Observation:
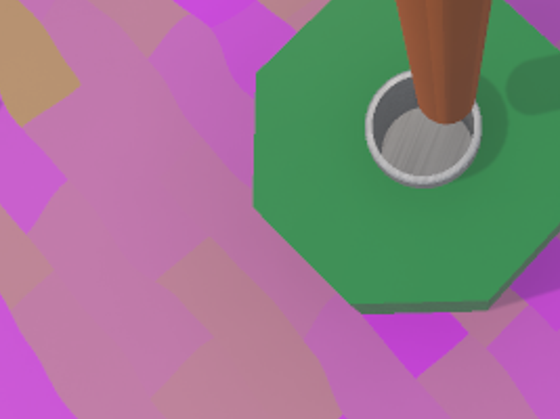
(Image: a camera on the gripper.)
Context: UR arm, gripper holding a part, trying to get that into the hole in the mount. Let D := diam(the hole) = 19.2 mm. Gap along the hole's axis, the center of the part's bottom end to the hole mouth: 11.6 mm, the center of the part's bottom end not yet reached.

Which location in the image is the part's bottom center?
(446, 94)
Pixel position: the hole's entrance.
(423, 125)
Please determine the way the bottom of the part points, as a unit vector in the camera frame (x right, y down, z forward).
[-0.02, 0.22, 0.98]
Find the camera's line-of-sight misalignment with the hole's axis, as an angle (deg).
11°
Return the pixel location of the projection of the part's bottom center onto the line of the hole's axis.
(421, 112)
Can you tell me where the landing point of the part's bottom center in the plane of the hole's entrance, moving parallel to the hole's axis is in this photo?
(447, 107)
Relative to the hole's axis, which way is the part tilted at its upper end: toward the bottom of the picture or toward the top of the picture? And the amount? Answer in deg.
down, 6°
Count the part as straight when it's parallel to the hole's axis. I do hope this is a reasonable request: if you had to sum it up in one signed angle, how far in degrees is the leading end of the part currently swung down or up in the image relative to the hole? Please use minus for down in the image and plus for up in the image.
+6°
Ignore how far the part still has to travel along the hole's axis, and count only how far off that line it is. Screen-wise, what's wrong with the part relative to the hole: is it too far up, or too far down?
It's too far up on the screen.
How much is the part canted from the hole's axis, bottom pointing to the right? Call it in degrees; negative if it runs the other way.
-1
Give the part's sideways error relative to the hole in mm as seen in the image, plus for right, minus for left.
+4.5 mm
